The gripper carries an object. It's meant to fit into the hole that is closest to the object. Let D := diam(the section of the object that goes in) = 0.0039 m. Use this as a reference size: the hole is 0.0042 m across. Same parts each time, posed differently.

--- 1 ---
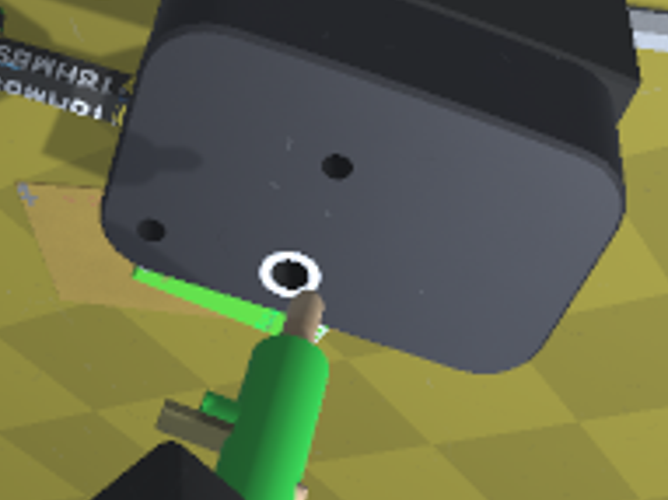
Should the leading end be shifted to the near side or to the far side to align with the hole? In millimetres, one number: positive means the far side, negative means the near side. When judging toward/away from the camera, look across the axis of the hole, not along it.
0.9

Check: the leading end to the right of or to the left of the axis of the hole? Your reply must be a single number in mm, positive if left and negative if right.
1.0

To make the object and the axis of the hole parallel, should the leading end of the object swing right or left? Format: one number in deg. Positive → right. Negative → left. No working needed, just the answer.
-4

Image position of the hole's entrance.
(336, 167)

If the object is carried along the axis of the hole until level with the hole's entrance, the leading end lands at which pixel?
(329, 160)

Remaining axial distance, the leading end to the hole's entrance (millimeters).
26.8 mm

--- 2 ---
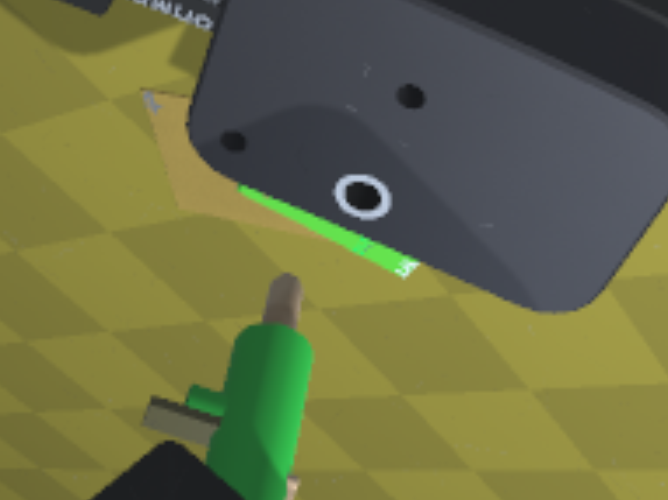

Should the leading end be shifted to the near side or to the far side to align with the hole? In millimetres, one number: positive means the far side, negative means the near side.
0.2

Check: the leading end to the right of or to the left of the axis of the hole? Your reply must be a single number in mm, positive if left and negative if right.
6.5

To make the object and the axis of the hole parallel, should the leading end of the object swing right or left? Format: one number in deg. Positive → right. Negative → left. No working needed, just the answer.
7

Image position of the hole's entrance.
(410, 96)

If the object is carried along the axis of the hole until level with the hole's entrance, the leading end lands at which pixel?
(366, 79)

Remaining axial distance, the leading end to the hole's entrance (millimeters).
40.7 mm
